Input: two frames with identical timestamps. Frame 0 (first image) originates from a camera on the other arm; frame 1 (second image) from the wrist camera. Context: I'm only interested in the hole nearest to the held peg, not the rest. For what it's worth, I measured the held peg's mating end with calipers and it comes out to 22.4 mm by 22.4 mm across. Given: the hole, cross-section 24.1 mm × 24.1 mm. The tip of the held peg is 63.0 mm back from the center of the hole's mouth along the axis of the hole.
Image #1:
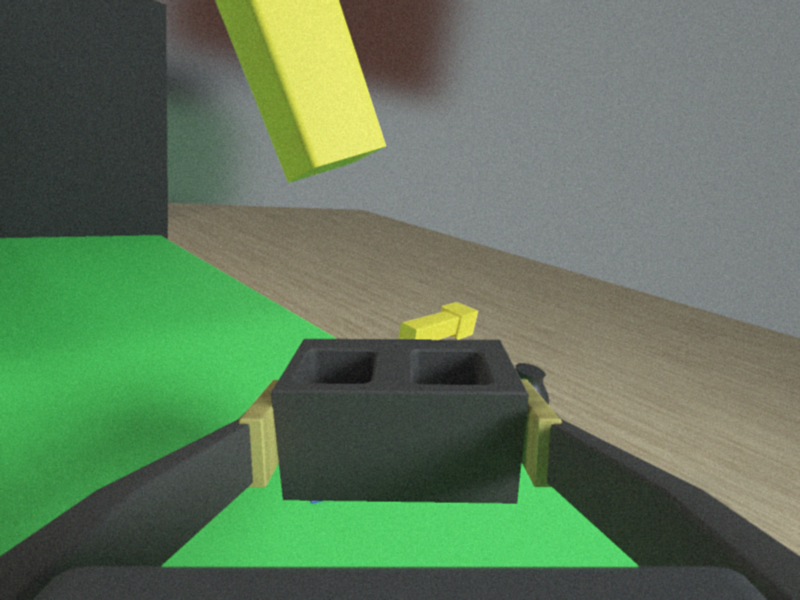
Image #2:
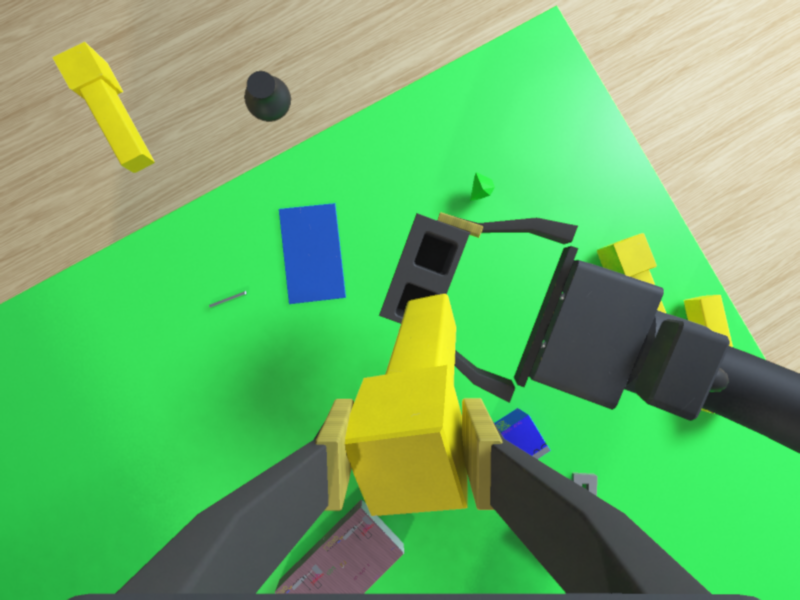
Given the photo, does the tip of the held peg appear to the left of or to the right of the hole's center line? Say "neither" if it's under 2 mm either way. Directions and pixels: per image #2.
right
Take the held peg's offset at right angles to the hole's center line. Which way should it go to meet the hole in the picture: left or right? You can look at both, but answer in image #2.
Left
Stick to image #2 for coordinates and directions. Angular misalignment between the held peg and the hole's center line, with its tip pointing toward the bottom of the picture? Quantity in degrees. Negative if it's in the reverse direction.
-17
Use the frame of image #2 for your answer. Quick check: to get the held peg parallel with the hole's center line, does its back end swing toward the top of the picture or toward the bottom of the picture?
up
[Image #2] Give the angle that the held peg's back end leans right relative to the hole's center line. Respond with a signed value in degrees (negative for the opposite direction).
-8
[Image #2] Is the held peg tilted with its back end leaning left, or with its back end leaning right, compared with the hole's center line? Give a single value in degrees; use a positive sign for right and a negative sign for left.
-8
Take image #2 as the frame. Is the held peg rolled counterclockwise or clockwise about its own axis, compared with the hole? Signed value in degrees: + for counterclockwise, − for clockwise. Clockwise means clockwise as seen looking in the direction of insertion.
35
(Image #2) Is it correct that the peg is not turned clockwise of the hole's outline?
Yes
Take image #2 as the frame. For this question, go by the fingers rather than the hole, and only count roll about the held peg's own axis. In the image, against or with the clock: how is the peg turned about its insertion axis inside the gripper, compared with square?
against the clock
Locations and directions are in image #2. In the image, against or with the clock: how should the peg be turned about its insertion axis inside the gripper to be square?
with the clock
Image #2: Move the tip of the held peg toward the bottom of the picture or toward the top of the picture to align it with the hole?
down
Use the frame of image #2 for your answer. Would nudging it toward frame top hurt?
Yes
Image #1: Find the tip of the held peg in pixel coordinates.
[335, 165]
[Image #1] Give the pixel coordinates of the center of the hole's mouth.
[337, 364]
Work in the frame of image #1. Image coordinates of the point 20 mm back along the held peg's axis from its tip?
[307, 88]
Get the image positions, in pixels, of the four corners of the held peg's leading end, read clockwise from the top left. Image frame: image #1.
[286, 184], [313, 167], [388, 145], [352, 163]
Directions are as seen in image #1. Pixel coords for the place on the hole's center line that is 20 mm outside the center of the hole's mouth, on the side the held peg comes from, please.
[334, 307]
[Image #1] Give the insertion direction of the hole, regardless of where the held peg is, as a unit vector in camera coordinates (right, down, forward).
[0.00, 0.95, 0.31]
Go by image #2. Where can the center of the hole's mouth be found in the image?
[416, 304]
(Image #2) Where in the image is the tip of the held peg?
[431, 316]
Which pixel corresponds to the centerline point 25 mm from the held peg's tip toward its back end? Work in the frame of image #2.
[427, 338]
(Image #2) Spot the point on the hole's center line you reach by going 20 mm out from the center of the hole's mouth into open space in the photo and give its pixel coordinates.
[417, 308]
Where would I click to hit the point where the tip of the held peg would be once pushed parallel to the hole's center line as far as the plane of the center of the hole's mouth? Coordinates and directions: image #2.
[425, 302]
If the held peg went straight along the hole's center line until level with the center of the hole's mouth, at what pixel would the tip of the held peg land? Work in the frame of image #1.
[345, 372]
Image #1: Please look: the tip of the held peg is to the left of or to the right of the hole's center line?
right
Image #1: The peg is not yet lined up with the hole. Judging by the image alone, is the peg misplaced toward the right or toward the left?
Toward the right
